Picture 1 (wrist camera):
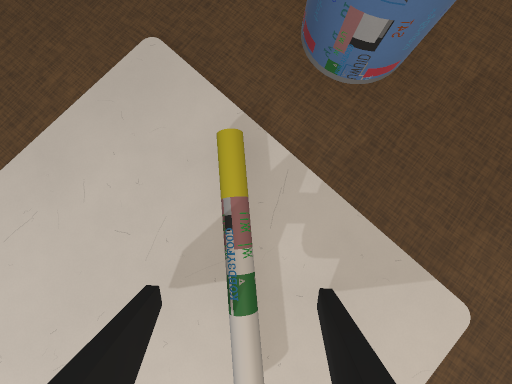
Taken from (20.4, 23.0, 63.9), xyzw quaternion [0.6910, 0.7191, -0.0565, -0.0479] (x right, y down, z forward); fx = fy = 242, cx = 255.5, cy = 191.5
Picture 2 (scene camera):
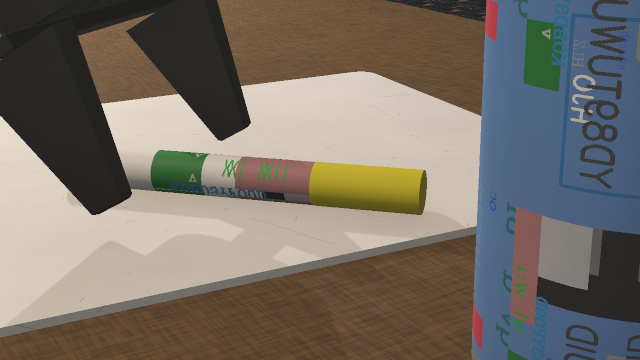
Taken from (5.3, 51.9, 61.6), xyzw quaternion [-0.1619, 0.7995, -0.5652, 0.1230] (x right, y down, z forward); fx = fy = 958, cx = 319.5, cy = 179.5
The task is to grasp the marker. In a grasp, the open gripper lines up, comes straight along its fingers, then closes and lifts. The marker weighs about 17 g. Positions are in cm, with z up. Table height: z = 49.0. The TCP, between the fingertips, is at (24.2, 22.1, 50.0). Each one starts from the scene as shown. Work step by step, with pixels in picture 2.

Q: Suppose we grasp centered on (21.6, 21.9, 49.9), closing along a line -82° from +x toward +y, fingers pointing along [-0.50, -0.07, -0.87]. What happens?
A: Open fingertips: (197, 216) and (276, 142)
Their height above the table: 0.9 cm
Way in: clear.
The fingers overlap it by 1.2 cm from their tips.
Width at the pads: 1.5 cm
Once gripped, the pads press on it head-on.
Weight: about 17 g
Center of mass: (239, 177)
The pads can hold that.
Answer: It's held firmly, and lifts cleanly.

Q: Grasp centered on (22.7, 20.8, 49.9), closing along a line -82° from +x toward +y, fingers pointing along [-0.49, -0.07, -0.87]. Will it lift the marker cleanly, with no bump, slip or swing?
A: Open fingertips: (188, 202) and (265, 133)
Their height above the table: 0.9 cm
Way in: clear.
The fingers overlap it by 1.2 cm from their tips.
Width at the pads: 1.6 cm
Once gripped, the pads press on it about 10° from head-on.
Weight: about 17 g
Center of mass: (239, 177)
The pads can hold that.
Answer: Yes.

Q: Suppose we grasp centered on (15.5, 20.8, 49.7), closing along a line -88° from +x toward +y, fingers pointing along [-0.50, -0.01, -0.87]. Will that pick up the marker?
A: Open fingertips: (367, 234) and (438, 157)
Their height above the table: 0.7 cm
Way in: clear.
The fingers overlap it by 1.5 cm from their tips.
Width at the pads: 1.7 cm
Once gripped, the pads press on it head-on.
Weight: about 17 g
Center of mass: (239, 177)
The pads can hold that.
Answer: Yes

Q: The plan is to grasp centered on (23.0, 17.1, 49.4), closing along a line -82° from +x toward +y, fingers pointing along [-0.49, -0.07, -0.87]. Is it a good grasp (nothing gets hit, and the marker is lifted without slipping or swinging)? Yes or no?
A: Open fingertips: (232, 181) and (295, 121)
Their height above the table: 0.4 cm
Way in: a finger hits the marker at (188, 154).
Answer: No

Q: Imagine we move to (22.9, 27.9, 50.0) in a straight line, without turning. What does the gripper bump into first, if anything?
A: Path of the gripper's tip: (181, 166) to (119, 223)
Height above the table: 1.0 cm to 1.0 cm
After 3.8 cm, a finger hits the marker at (201, 164).
Answer: The marker

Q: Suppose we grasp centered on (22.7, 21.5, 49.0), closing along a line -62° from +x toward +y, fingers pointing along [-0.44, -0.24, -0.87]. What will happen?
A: Open fingertips: (223, 157) and (221, 234)
Their height above the table: 0.0 cm
Way in: a finger hits the table at (195, 242).
Answer: A finger hits the table on the way in.

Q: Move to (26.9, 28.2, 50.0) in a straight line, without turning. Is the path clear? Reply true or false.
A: Path of the gripper's tip: (181, 166) to (18, 210)
Height above the table: 1.0 cm to 1.0 cm
After 4.3 cm, a finger hits the marker at (142, 159).
Answer: false

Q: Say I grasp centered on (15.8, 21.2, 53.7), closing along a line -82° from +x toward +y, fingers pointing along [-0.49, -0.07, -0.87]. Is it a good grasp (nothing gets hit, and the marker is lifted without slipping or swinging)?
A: Open fingertips: (370, 118) and (417, 59)
Their height above the table: 4.7 cm
Way in: clear.
Between the pads: nothing. They close 3.1 cm short of it.
Answer: No
